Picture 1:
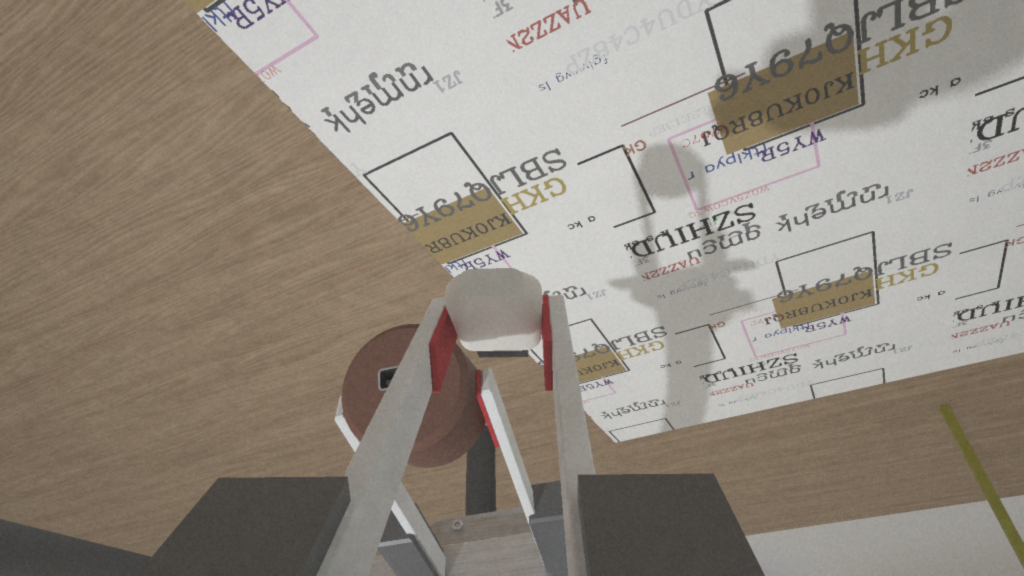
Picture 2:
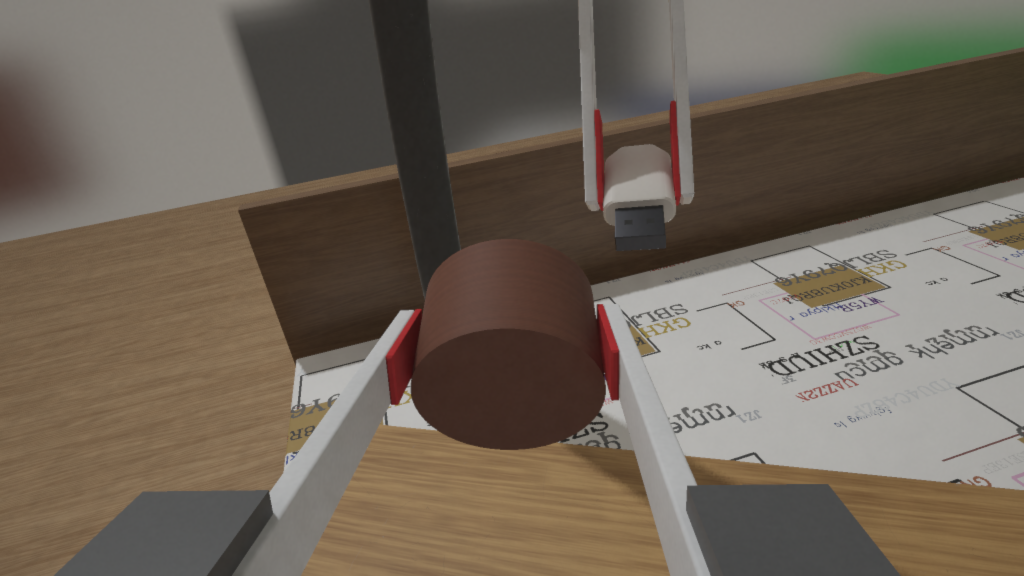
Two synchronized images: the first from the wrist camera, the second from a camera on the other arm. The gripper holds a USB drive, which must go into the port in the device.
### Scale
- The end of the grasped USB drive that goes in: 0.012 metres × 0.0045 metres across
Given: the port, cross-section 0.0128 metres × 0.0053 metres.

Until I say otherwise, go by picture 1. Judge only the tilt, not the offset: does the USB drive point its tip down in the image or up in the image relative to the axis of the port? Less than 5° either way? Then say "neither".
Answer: neither
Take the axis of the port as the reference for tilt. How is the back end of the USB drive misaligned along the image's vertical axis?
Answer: Tilted down
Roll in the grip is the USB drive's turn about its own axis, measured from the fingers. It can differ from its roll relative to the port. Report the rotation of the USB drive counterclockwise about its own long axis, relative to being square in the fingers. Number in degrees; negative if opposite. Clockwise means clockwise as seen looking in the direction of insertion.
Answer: 0
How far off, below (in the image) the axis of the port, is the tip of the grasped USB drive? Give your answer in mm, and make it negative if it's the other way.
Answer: -0.5
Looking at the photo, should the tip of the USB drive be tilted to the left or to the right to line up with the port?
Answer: To the right.
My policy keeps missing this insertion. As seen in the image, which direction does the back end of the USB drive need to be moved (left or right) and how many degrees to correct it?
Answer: Left, 8 degrees
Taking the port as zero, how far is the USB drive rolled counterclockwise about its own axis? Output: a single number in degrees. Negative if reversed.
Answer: -8
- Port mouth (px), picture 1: (402, 375)
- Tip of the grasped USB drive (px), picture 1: (503, 348)
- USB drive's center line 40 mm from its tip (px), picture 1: (490, 282)
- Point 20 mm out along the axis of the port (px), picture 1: (373, 353)
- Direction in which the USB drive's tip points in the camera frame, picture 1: [0.05, 0.40, 0.92]
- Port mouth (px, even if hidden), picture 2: (510, 306)
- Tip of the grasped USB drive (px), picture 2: (640, 243)
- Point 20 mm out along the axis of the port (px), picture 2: (511, 251)
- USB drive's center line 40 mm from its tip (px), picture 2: (637, 154)
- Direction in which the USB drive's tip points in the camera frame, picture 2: [-0.14, 0.70, -0.70]
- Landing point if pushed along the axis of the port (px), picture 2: (652, 289)
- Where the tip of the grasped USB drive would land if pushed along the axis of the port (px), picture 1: (515, 368)
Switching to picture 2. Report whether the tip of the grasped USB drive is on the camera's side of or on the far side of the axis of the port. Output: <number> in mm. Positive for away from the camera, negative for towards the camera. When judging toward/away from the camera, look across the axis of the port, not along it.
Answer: -0.4
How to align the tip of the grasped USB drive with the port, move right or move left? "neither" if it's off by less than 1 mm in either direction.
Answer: Left
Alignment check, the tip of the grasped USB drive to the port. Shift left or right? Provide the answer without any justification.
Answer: Left
